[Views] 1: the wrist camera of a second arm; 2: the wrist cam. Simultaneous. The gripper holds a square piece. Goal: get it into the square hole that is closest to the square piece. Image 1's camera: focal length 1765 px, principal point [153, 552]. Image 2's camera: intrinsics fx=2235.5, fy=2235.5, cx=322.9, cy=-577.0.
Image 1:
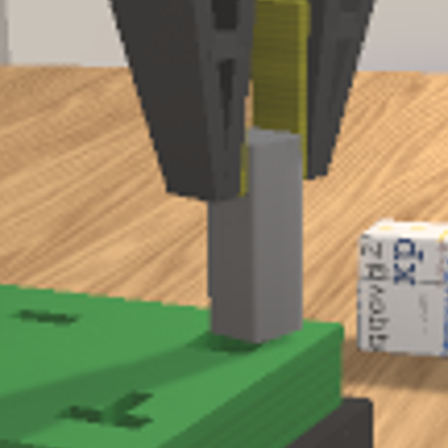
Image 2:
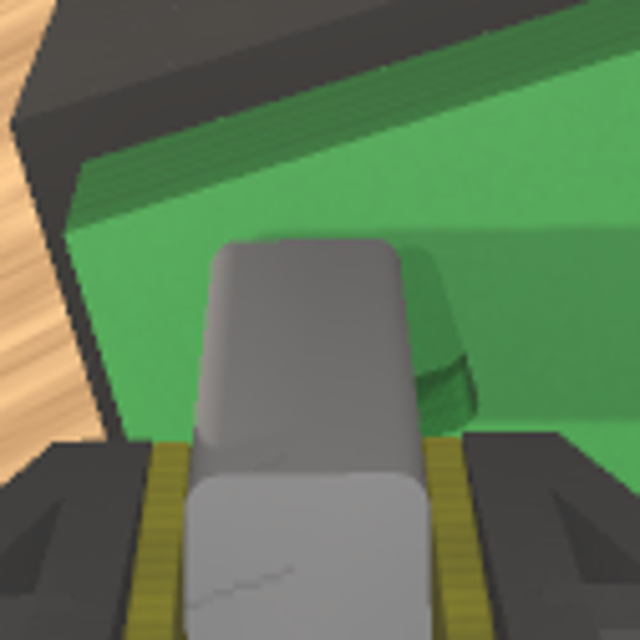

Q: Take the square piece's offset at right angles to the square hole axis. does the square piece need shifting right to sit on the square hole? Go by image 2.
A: yes

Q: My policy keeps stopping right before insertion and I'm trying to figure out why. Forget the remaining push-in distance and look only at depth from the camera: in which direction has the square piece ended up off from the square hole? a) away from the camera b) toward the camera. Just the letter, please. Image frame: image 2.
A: b

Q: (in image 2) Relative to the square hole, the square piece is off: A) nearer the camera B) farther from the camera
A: A

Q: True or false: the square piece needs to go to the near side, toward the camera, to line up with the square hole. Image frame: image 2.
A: False

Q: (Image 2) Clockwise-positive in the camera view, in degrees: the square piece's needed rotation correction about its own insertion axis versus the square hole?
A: -16.5°

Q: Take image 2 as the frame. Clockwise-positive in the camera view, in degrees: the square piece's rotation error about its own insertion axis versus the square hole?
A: 16.5°

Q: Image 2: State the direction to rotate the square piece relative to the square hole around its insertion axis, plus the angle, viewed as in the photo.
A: counterclockwise, 16.5°
